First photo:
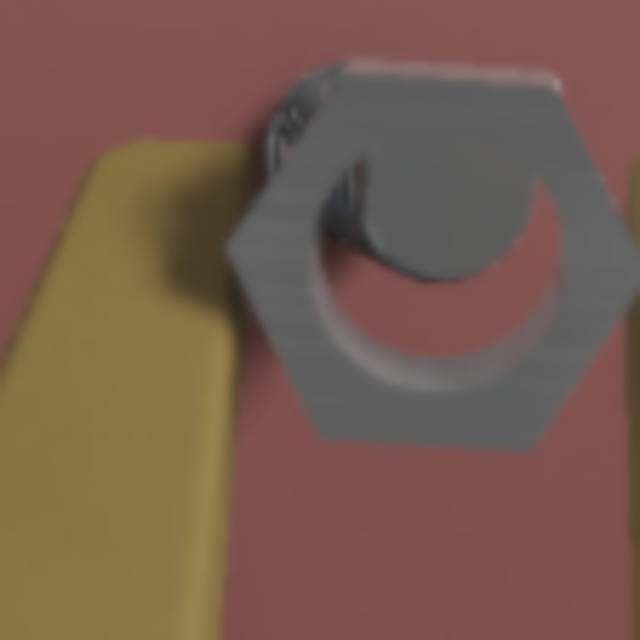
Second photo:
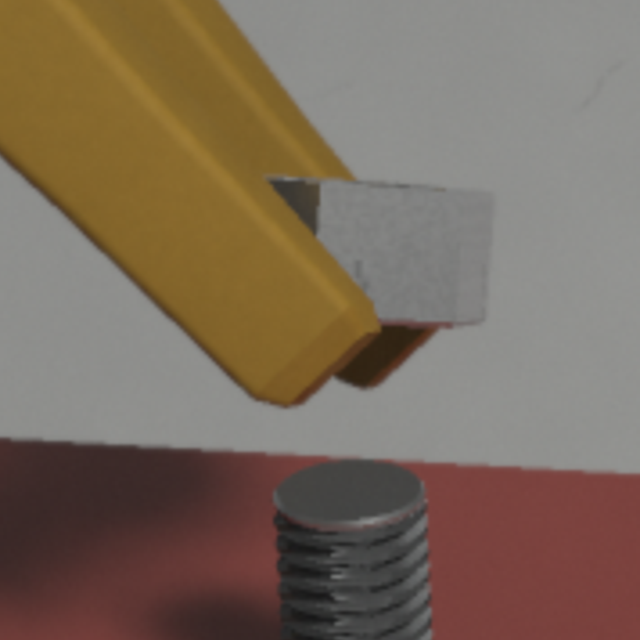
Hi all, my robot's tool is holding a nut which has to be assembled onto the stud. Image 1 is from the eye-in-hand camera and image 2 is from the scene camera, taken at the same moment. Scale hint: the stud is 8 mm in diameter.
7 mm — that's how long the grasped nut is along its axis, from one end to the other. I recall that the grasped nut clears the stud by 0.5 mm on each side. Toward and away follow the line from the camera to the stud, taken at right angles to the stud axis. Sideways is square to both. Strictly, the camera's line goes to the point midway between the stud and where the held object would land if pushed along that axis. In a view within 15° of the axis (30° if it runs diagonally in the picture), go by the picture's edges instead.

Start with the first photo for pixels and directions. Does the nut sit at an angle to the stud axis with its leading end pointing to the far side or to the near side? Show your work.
Leading end at x=438, y=236
10 mm back along its center line: x=437, y=274
If it were straight, that would be at x=544, y=285
The difference has a component of 93.6 px to the near side
At about 26.87 px/mm, that's 93.6 / 26.87 = 3.5 mm
Its rear end leans asin(3.5 / 10) = 20° that way, so its leading end points to the far side
Answer: far side
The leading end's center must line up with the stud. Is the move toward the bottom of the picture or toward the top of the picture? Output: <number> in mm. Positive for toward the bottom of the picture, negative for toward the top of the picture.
-1.8
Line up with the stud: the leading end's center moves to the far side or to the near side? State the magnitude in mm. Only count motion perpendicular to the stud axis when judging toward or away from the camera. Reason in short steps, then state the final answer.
The first photo: leading end at x=438, y=236, stud at x=451, y=189
The second photo: leading end at x=347, y=317, stud at x=349, y=489
Let g be the gap along the axis, d the offset away from the first photo's camera, and s the offset downward in the first photo
s ≈ 1.8 mm
In the first photo it looks 0.2 mm out along the axis: 0.39 g + 0.92 d - 0.02 s = 0.2
In the second photo it looks 8.7 mm out along the axis: 0.91 g - 0.34 d + 0.25 s = 8.7
Solving: g = 7.9 mm, d = -3.1 mm
Answer: far side, 3.1 mm
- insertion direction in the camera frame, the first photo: [-0.39, 0.02, 0.92]
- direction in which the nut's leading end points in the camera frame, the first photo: [-0.03, 0.07, 1.00]
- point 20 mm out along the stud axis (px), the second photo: x=330, y=118
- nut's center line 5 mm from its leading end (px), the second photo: x=353, y=218
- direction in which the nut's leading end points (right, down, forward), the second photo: [-0.07, 1.00, 0.03]
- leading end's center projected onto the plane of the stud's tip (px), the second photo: x=354, y=459
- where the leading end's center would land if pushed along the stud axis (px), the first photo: x=367, y=203
